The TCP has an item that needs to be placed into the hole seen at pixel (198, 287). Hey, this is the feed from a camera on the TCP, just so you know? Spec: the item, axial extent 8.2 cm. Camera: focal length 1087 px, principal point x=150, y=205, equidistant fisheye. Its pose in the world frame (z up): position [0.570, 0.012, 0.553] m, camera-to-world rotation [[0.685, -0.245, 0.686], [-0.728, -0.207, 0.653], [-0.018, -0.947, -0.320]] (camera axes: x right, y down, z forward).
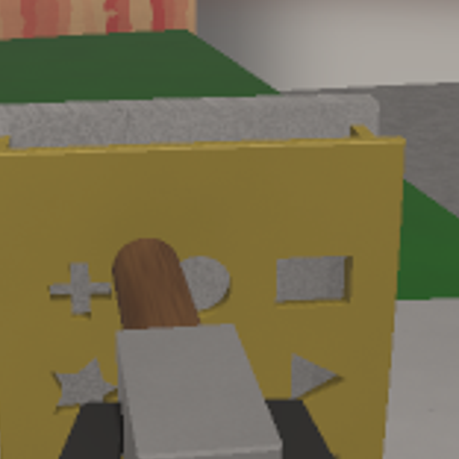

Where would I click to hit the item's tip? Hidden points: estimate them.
x=146, y=269
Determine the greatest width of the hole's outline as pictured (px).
67 px
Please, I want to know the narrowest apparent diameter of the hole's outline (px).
61 px
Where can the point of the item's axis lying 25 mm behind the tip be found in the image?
x=160, y=323
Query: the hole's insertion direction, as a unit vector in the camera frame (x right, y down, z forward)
[-0.06, -0.32, 0.95]
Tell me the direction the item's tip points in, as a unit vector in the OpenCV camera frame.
[-0.10, -0.31, 0.94]
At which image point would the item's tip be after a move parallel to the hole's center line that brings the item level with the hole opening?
x=143, y=248
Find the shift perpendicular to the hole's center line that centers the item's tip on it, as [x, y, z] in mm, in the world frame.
[8.2, -7.7, -9.1]
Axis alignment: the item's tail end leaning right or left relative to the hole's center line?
Right
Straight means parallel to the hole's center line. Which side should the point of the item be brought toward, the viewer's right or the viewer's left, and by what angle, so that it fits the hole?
The viewer's right, 2.3°
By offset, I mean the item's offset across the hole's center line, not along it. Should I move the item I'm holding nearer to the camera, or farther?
I should move it farther.
